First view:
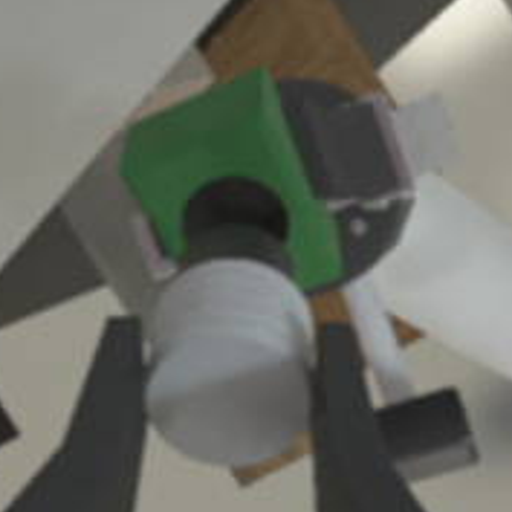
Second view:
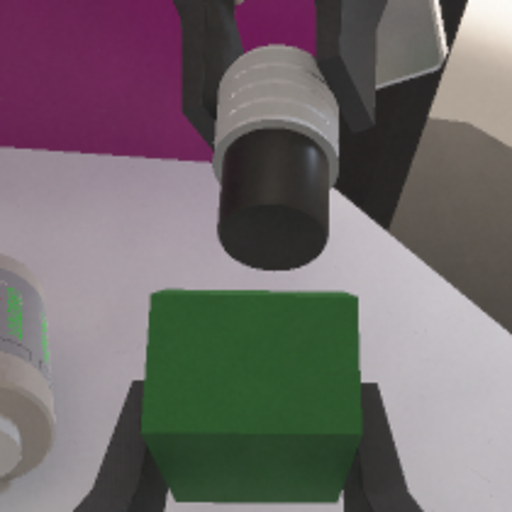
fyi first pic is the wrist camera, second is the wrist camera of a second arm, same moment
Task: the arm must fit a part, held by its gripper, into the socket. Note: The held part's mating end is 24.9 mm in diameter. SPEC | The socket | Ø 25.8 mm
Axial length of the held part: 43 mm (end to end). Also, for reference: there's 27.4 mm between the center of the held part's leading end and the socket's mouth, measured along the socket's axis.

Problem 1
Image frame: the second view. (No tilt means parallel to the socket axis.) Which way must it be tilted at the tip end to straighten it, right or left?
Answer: right
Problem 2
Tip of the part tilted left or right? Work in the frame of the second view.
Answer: Left
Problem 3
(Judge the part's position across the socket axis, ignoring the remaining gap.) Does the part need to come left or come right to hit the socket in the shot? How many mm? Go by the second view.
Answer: Left, 2.5 mm
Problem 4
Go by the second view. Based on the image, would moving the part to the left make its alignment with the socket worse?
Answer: No
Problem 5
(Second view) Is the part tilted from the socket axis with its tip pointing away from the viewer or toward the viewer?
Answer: toward
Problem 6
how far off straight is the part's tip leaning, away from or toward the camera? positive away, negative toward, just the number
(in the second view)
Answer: -3.0°
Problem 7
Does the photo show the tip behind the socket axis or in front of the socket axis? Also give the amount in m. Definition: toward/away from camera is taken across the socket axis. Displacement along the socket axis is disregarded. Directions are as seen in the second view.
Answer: 0.0028 m behind
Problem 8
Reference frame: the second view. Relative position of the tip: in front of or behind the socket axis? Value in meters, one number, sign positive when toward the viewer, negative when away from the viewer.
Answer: -0.0028
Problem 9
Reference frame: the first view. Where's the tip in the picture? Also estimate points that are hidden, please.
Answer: [236, 276]
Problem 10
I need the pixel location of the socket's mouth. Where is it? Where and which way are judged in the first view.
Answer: [235, 226]
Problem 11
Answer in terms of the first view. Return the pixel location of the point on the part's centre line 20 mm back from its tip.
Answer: [233, 328]
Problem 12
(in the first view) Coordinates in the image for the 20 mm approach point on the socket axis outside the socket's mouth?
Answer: [232, 272]
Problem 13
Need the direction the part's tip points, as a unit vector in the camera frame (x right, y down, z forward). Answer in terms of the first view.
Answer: [-0.01, -0.57, 0.82]
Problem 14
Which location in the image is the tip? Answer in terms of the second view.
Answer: [272, 240]
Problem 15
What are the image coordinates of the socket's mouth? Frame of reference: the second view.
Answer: [259, 345]
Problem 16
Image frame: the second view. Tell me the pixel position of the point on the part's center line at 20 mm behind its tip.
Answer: [275, 169]
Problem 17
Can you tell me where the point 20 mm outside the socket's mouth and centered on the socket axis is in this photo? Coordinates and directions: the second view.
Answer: [261, 261]
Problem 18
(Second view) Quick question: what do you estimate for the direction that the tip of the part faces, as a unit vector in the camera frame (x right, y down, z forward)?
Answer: [-0.03, 0.93, -0.37]
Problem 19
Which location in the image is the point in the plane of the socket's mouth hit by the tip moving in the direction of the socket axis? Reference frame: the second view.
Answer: [271, 351]
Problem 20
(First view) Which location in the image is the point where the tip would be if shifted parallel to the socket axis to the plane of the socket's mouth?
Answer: [239, 212]
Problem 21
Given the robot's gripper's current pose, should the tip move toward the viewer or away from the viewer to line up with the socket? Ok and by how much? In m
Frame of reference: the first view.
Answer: 0.0036 m away
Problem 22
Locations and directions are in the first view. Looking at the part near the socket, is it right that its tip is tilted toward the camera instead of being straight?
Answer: No
